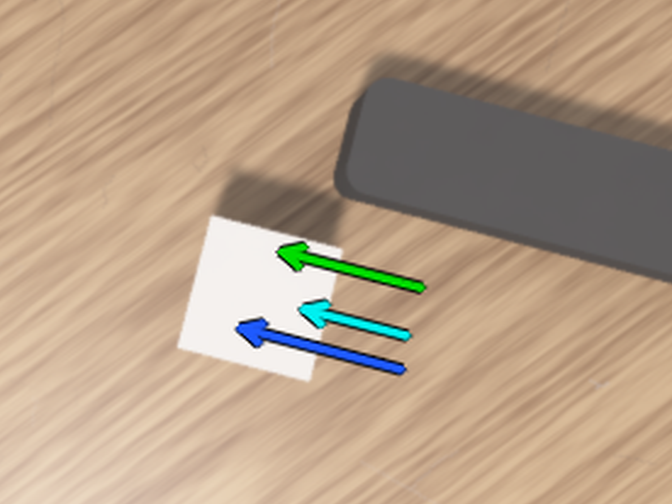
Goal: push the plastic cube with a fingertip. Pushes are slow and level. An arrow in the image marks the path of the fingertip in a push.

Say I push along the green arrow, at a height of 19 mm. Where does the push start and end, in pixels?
From (420, 287) to (282, 252)

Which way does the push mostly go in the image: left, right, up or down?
left

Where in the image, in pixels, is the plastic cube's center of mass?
(256, 295)

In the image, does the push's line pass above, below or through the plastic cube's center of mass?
Above it

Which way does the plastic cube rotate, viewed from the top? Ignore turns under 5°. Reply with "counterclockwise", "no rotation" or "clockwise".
counterclockwise
